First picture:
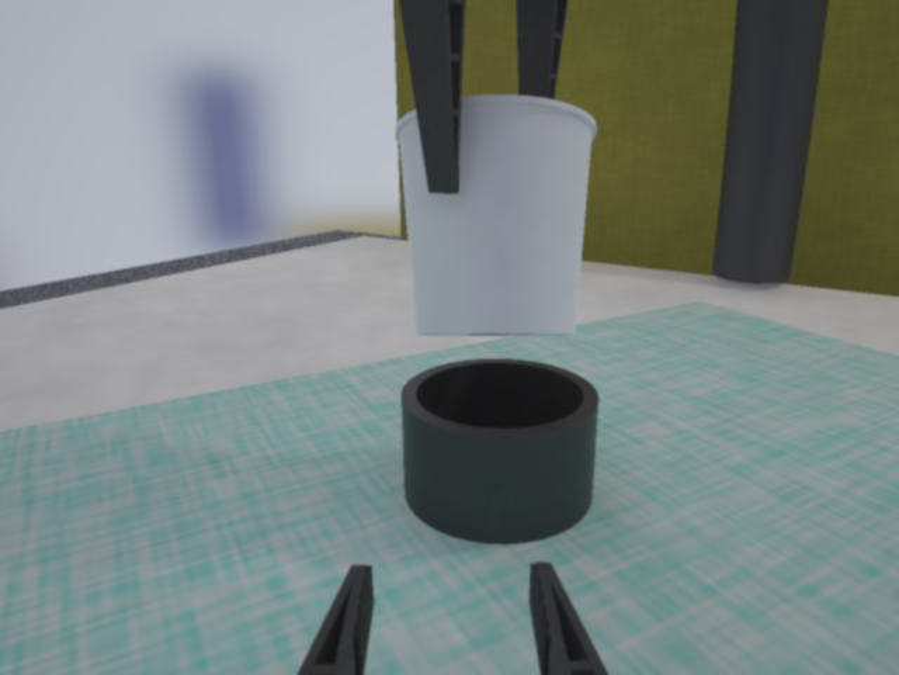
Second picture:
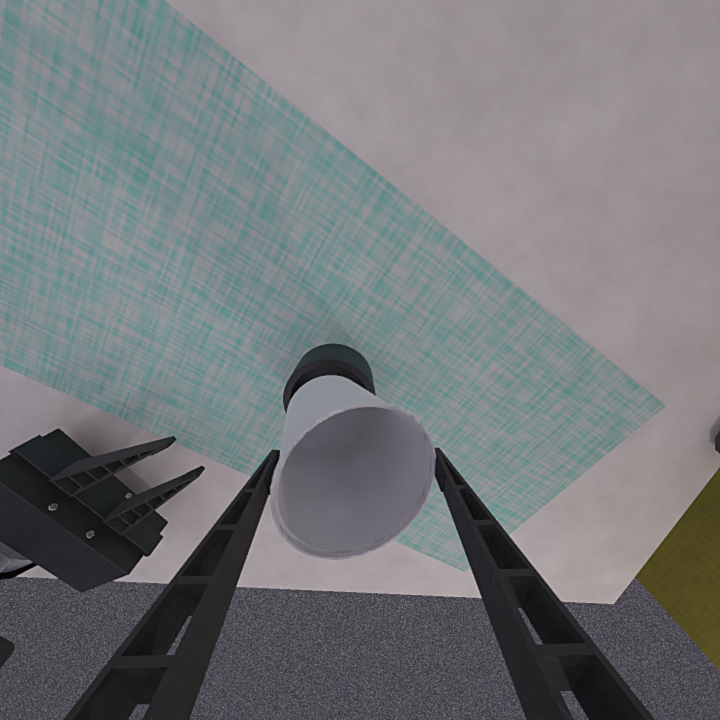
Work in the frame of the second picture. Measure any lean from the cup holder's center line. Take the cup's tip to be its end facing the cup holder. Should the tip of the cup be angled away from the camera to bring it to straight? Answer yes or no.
no
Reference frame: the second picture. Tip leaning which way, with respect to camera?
Away from the camera.
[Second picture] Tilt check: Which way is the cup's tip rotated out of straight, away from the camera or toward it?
The tip is rotated 12° away from the camera.
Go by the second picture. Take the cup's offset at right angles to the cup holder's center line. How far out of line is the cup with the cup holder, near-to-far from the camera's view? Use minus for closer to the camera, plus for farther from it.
-2.7 mm
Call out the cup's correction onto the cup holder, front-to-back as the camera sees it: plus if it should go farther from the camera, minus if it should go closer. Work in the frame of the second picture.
+2.7 mm
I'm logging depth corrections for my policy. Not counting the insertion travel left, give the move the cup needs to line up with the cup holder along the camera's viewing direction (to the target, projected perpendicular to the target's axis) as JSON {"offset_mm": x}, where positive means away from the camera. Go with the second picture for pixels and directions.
{"offset_mm": 2.7}
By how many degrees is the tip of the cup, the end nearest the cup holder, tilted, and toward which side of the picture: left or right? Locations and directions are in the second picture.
15° to the left
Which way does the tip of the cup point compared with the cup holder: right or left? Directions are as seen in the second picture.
Left
